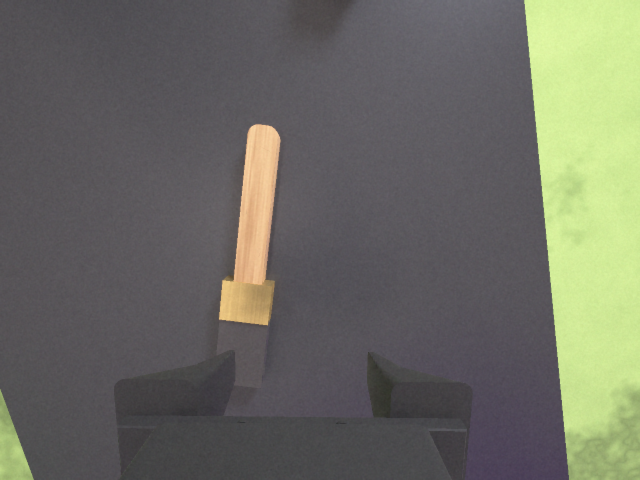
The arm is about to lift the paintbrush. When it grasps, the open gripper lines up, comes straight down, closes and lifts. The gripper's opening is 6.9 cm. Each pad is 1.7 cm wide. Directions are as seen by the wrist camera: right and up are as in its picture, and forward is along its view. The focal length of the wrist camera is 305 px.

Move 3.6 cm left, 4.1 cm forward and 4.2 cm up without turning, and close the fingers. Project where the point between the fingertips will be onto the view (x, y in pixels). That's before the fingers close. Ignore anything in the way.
(250, 276)

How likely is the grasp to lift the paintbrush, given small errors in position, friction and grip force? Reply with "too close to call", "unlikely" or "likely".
likely
